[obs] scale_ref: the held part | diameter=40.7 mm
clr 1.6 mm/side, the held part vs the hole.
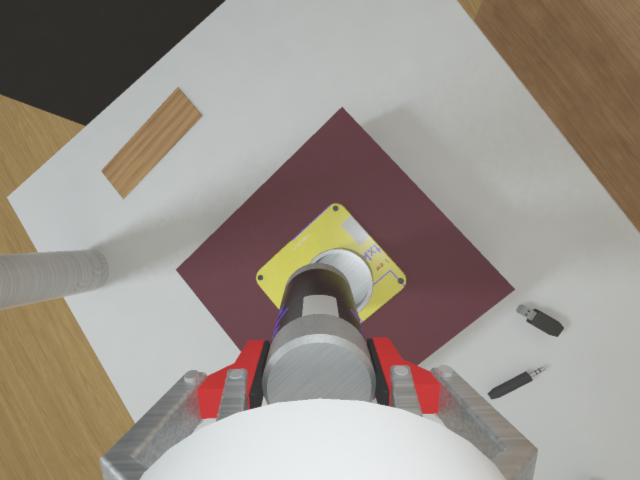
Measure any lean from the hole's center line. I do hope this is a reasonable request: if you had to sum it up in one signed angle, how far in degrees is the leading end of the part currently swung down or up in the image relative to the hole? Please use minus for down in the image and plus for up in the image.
+13°

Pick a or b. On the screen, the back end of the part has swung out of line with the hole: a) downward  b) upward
a

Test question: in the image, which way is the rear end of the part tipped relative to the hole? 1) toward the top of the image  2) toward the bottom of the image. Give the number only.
2

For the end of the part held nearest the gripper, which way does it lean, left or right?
right

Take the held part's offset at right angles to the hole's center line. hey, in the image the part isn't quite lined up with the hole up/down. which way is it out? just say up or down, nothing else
down

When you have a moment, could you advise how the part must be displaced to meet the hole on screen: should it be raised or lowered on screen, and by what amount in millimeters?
Raised, 1.1 mm

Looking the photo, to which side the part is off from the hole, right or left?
Left

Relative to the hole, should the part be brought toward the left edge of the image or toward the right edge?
It should be brought toward the right edge.
